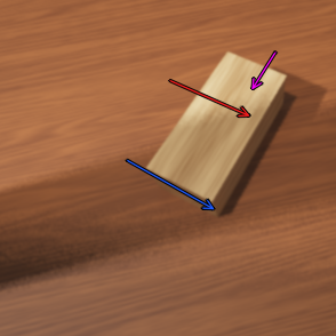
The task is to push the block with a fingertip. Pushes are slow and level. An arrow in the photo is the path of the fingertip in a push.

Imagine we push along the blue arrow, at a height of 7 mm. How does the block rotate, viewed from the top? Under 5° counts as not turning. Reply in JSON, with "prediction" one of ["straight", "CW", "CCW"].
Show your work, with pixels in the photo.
The push goes from [127, 160] to [213, 208].
In the photo, it goes mostly right.
The center of mass is at [222, 132]. Projected to the push's height, it's at [223, 138].
The push's line passes below the center of mass.
Pushing right, below the center of mass, turns it counterclockwise.
Answer: {"prediction": "CCW"}
